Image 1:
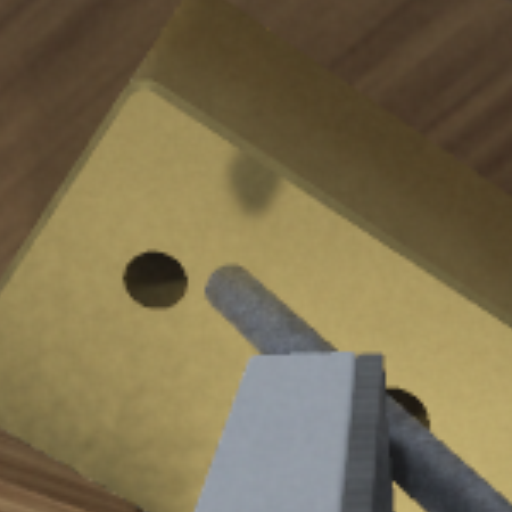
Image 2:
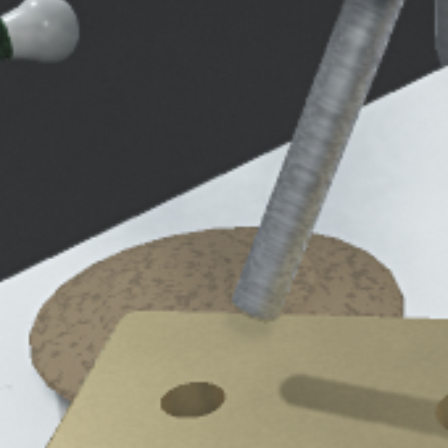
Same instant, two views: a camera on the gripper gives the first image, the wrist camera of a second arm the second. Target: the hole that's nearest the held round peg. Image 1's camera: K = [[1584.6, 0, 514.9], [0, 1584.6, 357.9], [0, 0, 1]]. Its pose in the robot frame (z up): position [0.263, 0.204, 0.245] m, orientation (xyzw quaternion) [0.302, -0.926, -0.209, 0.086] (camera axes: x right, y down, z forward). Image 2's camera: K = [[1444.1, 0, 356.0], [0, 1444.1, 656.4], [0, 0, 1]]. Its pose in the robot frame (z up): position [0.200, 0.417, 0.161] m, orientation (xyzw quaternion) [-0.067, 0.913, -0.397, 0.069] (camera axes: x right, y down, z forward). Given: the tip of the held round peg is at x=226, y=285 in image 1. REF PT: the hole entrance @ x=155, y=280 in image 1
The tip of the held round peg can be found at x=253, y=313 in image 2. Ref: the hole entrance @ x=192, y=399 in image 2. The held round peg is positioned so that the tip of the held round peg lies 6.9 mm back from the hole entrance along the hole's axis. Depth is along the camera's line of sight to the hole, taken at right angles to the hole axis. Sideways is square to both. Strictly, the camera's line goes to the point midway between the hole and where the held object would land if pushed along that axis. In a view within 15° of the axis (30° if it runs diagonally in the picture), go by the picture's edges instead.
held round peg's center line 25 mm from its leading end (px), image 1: x=322, y=373
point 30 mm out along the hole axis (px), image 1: x=104, y=399
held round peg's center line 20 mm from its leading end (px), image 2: x=319, y=141
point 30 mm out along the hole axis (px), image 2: x=147, y=140
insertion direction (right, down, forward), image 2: [0.07, 0.73, 0.68]
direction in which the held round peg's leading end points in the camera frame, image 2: [-0.39, 0.80, 0.46]
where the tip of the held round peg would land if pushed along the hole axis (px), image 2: x=260, y=366
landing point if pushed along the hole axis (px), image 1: x=234, y=261

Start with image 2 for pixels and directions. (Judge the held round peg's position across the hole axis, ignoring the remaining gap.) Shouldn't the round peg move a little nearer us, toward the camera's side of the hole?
Yes

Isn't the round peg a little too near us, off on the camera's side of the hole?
No

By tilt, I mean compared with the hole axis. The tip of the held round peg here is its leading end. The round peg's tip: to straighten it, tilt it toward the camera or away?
Away, by 9°.

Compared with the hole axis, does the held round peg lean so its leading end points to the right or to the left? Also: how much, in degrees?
left, 28 degrees

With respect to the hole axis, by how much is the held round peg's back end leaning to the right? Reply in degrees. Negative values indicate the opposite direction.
28
